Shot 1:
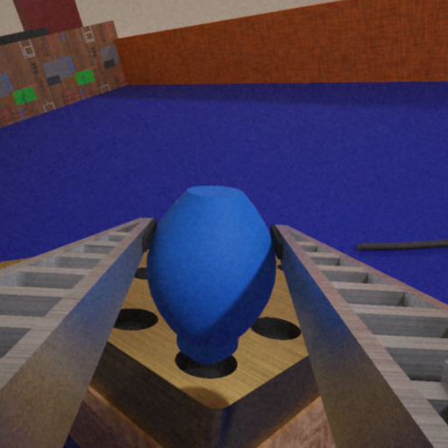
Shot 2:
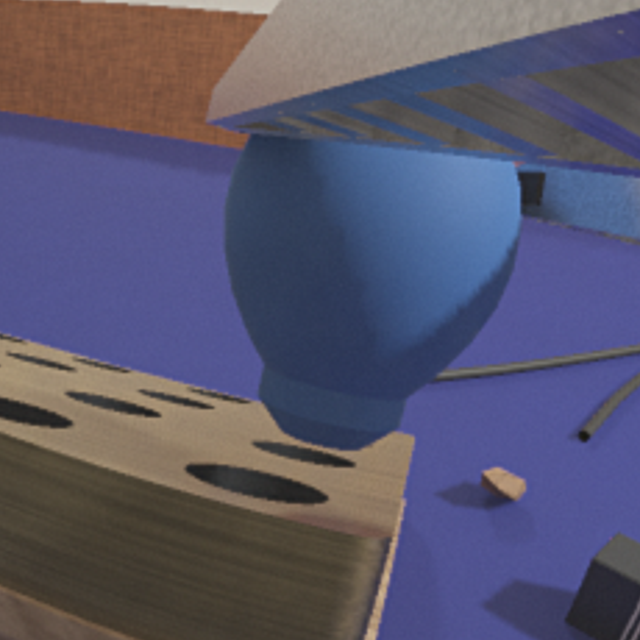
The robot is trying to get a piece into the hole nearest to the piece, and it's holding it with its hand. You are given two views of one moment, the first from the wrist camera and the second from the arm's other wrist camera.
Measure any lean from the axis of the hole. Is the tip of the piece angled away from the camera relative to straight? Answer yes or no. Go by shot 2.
yes

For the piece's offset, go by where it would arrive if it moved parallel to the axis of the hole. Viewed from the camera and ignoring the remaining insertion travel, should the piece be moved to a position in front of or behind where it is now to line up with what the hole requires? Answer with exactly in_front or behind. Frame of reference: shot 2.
behind

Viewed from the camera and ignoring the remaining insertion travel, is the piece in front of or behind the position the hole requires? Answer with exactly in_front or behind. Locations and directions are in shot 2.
in_front

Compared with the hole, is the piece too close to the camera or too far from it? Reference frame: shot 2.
Too close

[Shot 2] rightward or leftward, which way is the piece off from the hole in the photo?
rightward

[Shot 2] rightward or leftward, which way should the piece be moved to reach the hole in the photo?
leftward
